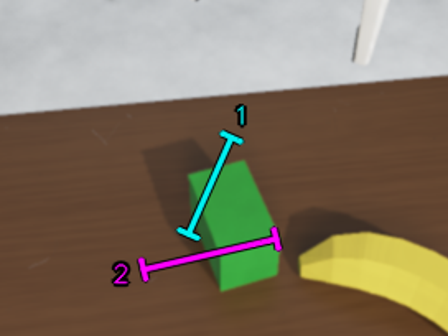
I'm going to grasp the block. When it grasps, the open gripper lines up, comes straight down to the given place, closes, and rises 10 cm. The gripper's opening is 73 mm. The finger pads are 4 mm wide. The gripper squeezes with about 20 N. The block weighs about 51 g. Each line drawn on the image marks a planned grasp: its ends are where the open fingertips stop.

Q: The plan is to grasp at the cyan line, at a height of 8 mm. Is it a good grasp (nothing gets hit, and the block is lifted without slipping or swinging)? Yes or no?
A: No
